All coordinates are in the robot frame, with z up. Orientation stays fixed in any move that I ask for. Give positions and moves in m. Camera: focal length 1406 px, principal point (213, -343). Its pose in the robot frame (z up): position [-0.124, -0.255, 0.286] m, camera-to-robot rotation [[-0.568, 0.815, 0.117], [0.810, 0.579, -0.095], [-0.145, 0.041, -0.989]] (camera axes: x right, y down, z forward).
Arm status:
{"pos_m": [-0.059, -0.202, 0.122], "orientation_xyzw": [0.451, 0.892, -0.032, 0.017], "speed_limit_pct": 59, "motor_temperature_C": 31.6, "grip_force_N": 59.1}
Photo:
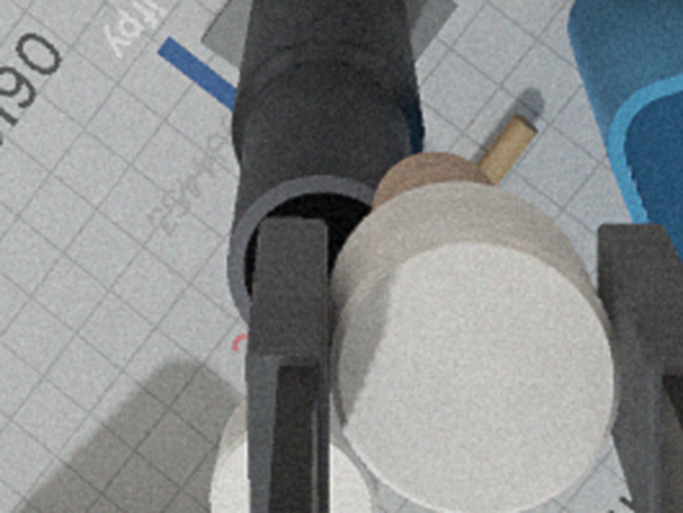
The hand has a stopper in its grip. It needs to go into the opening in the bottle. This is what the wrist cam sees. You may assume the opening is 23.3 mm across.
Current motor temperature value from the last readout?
31.6 C
